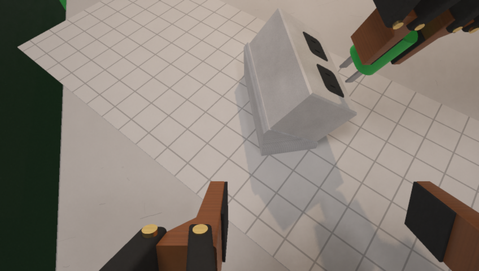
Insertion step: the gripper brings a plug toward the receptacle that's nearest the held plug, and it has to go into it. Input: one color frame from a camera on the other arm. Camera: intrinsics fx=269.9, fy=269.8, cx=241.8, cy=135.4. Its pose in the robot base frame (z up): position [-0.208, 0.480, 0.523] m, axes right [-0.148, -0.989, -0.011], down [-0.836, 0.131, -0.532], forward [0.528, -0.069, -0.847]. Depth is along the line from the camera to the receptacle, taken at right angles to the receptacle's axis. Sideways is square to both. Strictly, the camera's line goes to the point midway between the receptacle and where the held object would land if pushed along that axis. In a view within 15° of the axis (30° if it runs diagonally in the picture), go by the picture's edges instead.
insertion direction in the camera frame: [-0.57, 0.51, 0.65]
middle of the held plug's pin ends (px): [345, 74]
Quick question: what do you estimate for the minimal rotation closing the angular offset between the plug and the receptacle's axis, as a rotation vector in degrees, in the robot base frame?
[18, 10, 7]
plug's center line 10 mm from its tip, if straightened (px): [356, 65]
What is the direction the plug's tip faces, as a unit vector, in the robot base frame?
[0.21, 0.30, -0.93]
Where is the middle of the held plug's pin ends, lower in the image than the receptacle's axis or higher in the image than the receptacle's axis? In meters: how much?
0.0036 m lower
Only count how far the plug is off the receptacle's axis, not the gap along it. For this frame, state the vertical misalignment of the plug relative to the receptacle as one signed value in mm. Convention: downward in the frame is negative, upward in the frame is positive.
-3.6 mm
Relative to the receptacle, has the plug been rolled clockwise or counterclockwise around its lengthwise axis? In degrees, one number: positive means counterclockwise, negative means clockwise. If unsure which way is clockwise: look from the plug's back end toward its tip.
11
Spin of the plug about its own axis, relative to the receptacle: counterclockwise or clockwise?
counterclockwise
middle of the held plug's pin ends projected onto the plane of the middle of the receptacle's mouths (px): [332, 84]
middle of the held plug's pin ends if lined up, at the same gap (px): [342, 70]
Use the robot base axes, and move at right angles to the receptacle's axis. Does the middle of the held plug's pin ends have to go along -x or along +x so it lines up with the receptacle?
+x
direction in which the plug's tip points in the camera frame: [-0.32, 0.36, 0.88]
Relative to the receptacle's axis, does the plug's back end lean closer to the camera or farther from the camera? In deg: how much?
22° closer
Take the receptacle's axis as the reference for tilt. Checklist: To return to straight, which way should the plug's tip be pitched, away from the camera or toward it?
The tip should be pitched 22° toward the camera.
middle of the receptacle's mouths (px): [330, 80]
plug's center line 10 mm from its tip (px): [354, 66]
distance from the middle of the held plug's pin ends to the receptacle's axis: 0.0039 m
